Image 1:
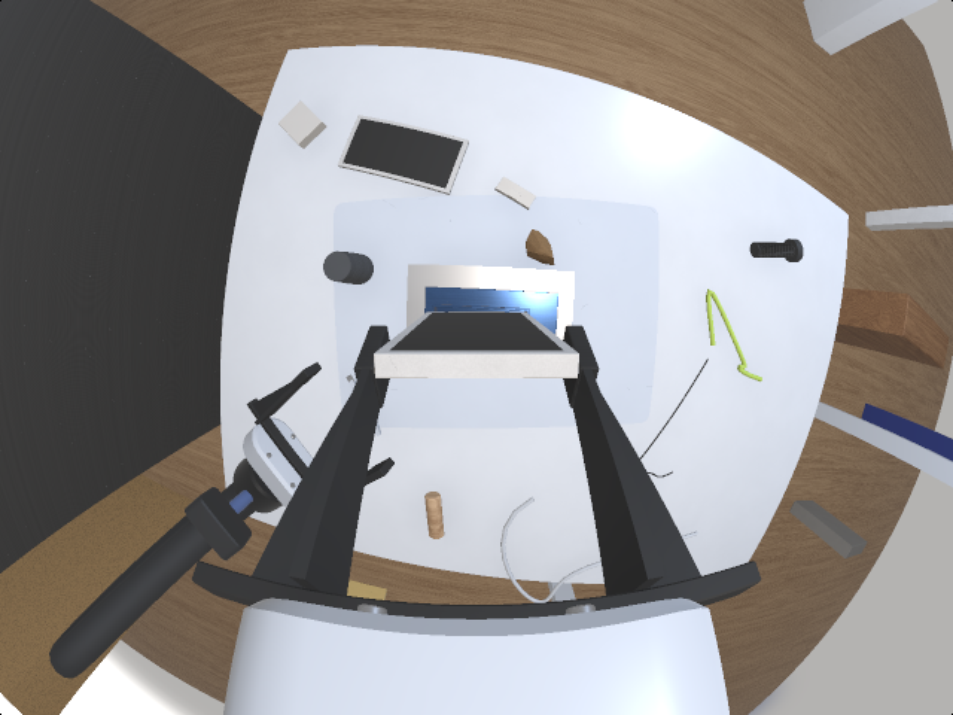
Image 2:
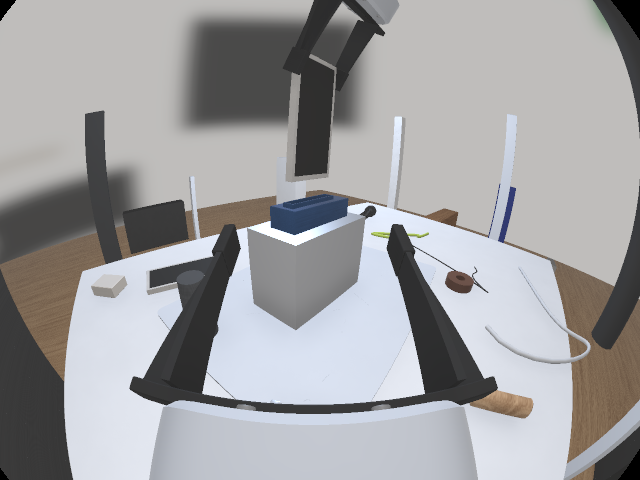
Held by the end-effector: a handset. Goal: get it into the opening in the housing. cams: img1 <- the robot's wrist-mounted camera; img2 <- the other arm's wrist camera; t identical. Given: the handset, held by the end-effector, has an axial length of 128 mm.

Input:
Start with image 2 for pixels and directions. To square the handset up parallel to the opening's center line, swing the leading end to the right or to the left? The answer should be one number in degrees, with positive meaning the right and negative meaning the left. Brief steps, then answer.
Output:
Leading end at x=308, y=179
50 mm back along its center line: x=312, y=130
If it were straight, that would be at x=310, y=130
The difference has a component of 1.4 px to the right
At about 1.01 px/mm, that's 1.4 / 1.01 = 1.4 mm
Its back end leans asin(1.4 / 50) = 2° that way, so its leading end points to the left
Final answer: +2

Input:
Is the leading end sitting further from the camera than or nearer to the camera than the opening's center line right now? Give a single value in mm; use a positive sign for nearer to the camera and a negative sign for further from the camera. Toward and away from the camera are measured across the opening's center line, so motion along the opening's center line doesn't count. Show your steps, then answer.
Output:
Leading end at x=308, y=179, opening at x=310, y=198
Gap along the axis ≈ 20.9 mm
Pushed straight in, it lands at x=308, y=198
Its miss has a component of 0.4 px nearer to the camera
Scale that way ≈ 0.19 px/mm
Offset = 0.4 / 0.19 = 2.1 mm
Final answer: +2.1

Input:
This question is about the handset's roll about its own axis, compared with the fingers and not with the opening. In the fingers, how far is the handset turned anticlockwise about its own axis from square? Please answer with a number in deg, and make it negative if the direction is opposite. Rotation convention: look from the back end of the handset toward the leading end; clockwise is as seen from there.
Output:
0

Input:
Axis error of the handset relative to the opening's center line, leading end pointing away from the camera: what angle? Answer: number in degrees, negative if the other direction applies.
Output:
+1

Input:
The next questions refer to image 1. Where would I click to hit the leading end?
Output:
x=476, y=317

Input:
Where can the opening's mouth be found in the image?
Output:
x=480, y=316

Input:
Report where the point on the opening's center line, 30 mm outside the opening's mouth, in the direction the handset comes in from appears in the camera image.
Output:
x=481, y=319

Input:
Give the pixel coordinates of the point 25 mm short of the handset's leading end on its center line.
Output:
x=476, y=322

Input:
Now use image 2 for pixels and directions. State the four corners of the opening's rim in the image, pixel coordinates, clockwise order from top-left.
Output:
x=285, y=202, x=324, y=194, x=331, y=195, x=292, y=204

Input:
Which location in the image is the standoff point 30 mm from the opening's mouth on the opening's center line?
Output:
x=311, y=170

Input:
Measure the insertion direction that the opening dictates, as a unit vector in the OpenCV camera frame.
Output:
[-0.04, 0.92, 0.39]

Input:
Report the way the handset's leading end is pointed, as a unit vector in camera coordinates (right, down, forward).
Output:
[-0.07, 0.91, 0.40]

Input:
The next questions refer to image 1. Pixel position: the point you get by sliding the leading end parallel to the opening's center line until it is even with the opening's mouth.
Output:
x=476, y=315
